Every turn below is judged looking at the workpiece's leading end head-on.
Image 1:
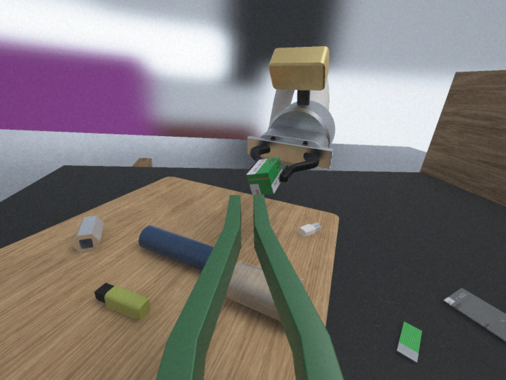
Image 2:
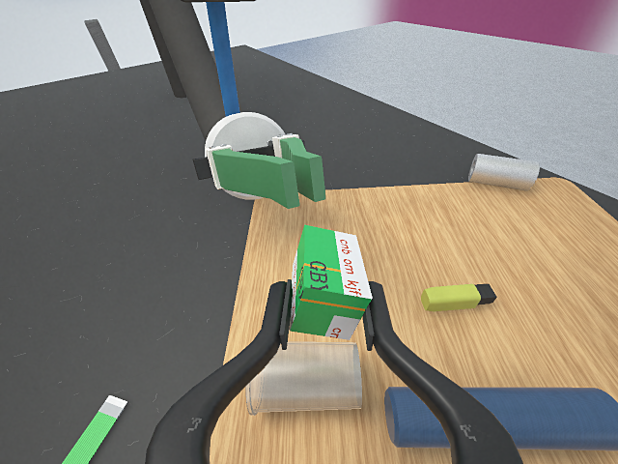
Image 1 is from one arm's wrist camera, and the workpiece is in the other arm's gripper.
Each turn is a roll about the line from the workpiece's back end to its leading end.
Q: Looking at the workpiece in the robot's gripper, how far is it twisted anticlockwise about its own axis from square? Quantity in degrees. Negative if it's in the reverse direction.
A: 17
